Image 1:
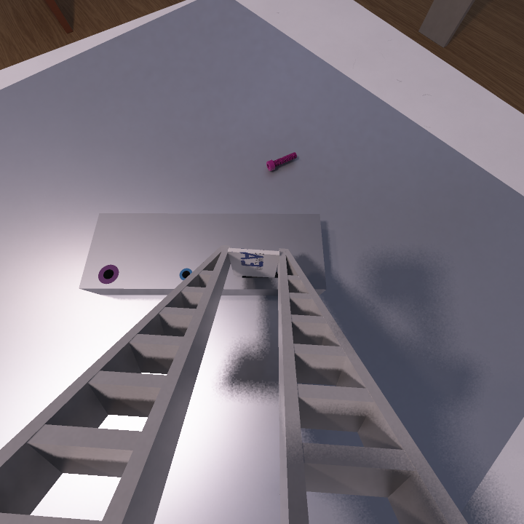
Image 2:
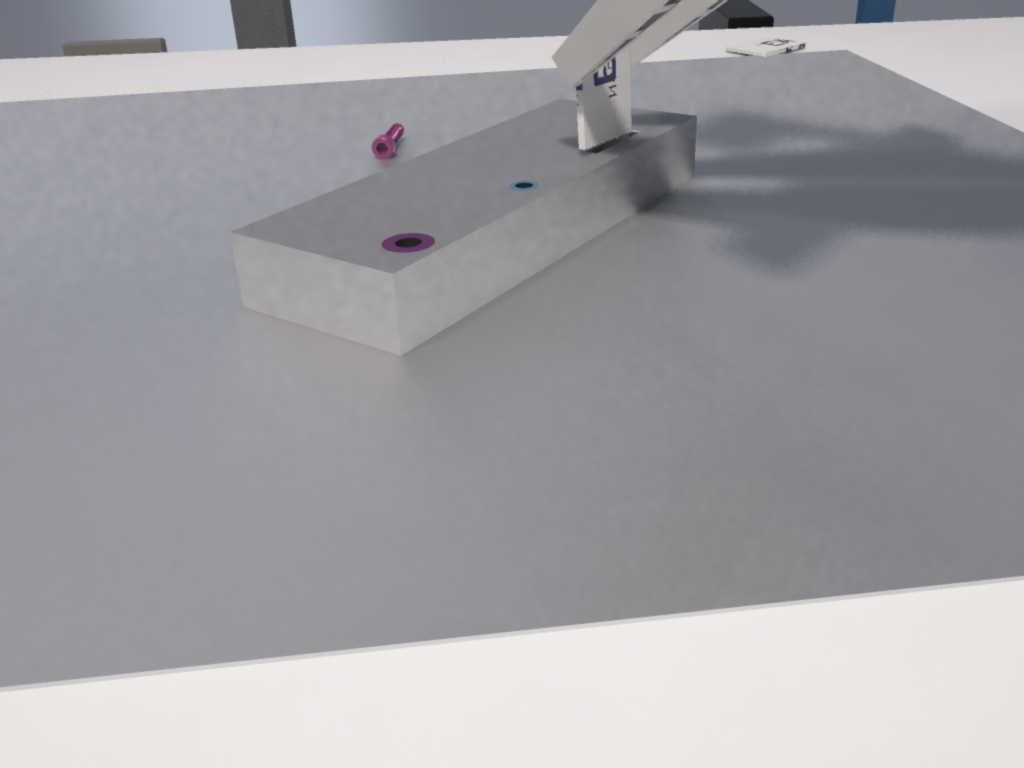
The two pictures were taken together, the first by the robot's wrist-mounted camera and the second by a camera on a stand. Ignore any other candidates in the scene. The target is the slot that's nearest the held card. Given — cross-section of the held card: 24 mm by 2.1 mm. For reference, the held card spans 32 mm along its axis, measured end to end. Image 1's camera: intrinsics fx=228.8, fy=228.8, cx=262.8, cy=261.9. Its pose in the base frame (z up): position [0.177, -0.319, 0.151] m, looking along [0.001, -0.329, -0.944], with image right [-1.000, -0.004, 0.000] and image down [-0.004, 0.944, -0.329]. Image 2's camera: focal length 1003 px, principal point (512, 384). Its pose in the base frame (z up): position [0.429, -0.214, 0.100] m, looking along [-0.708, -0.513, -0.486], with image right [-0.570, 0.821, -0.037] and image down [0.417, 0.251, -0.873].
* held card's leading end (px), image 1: (254, 274)
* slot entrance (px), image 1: (263, 274)
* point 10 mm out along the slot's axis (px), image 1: (263, 269)
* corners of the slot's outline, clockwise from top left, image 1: (242, 271), (284, 272), (284, 277), (242, 277)
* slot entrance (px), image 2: (613, 141)
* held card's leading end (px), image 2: (606, 140)
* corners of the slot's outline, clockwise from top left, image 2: (586, 151), (629, 130), (639, 131), (596, 153)
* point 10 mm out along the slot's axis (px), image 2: (614, 106)
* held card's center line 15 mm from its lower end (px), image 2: (604, 86)
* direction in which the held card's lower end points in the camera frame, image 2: [0.08, 0.90, 0.43]
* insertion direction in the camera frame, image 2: [0.04, 0.87, 0.49]
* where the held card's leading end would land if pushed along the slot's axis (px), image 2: (605, 146)
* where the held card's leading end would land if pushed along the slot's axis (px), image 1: (254, 275)

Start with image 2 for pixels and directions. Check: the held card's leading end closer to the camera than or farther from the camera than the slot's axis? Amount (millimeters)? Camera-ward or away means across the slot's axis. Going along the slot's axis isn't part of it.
5 mm closer

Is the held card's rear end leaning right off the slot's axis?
no

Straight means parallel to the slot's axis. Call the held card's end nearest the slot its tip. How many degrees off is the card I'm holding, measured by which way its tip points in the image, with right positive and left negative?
3°

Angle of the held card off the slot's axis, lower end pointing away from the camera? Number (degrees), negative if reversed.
-3

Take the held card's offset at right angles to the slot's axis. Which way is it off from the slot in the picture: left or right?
Left

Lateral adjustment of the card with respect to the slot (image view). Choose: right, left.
Right
